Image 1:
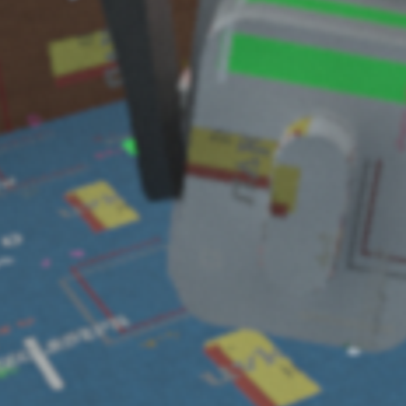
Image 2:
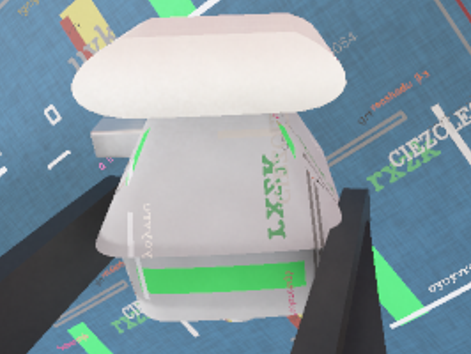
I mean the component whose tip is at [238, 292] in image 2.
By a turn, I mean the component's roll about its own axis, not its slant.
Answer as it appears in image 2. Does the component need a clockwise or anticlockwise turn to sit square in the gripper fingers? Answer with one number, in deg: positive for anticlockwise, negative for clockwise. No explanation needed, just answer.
-15
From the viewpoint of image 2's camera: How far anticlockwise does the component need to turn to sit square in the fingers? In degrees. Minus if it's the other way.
-15
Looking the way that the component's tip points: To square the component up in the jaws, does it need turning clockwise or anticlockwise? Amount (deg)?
15° clockwise
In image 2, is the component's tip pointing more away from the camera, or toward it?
away
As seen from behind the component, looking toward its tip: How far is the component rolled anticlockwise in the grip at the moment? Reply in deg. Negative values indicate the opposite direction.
15
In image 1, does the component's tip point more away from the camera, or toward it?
toward
